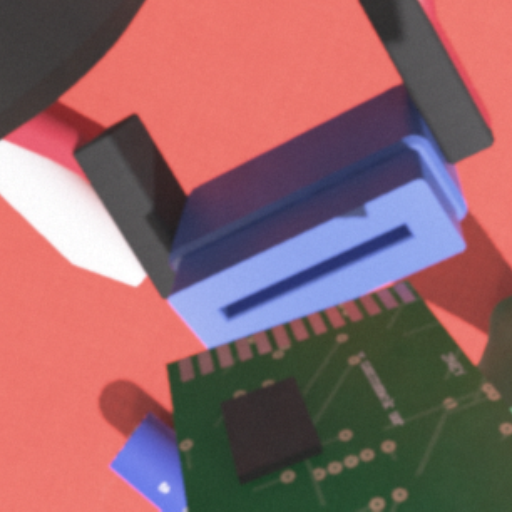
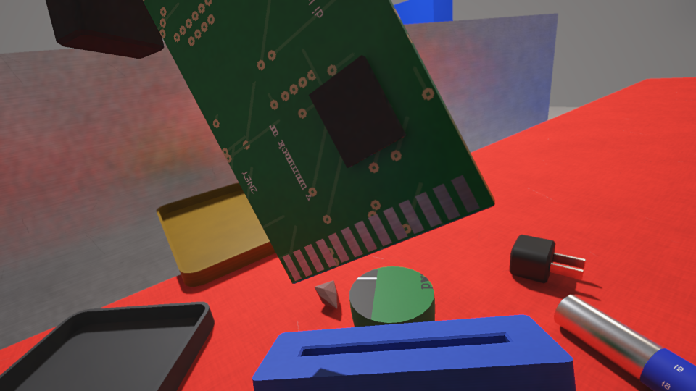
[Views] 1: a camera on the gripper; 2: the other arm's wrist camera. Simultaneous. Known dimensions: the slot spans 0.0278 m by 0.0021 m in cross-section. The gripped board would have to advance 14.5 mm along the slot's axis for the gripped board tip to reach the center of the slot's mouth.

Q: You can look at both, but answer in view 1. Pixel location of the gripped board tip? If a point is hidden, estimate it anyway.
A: (292, 325)
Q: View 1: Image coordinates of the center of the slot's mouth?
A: (312, 274)
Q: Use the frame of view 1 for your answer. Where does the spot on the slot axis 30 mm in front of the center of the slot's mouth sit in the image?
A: (304, 496)
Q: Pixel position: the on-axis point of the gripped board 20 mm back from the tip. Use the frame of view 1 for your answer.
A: (352, 460)
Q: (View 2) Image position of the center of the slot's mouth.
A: (401, 344)
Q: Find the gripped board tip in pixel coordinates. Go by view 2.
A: (379, 249)
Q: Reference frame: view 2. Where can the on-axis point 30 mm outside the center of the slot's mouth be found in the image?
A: (374, 123)
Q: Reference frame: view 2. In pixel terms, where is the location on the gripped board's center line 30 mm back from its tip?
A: (259, 21)
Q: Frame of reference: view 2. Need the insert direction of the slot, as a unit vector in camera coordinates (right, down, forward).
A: [0.12, 0.99, 0.04]
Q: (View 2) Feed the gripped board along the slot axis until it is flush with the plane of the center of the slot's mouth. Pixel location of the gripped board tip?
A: (394, 370)
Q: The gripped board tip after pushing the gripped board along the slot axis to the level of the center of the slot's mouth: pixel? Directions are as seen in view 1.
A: (298, 239)
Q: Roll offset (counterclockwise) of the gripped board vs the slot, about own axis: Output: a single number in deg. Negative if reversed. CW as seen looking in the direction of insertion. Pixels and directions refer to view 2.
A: -21
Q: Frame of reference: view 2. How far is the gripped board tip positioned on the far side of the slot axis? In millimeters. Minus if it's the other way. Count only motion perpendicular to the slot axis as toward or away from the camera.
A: -5.6
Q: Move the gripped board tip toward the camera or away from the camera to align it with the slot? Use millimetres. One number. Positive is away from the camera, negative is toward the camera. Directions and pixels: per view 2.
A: +5.6
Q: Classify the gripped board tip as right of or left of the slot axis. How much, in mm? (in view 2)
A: Left, 1.3 mm
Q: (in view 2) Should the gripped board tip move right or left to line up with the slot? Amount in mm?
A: Right, 1.3 mm
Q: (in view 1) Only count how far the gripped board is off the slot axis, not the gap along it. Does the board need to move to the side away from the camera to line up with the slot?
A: Yes
